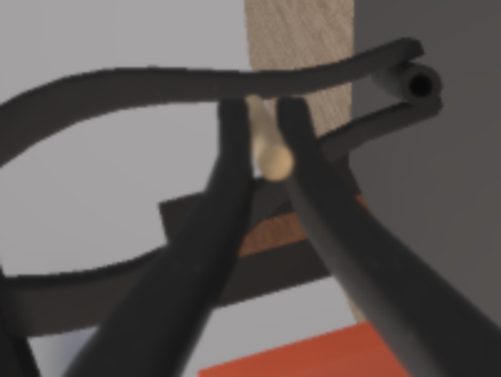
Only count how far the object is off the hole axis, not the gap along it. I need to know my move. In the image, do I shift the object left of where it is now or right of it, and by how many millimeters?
Right of it, 33 mm
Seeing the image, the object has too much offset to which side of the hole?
The left
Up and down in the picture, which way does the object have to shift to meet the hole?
Up
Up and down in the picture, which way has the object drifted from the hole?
Down
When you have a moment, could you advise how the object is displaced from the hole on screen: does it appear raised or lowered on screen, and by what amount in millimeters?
Lowered, 4 mm
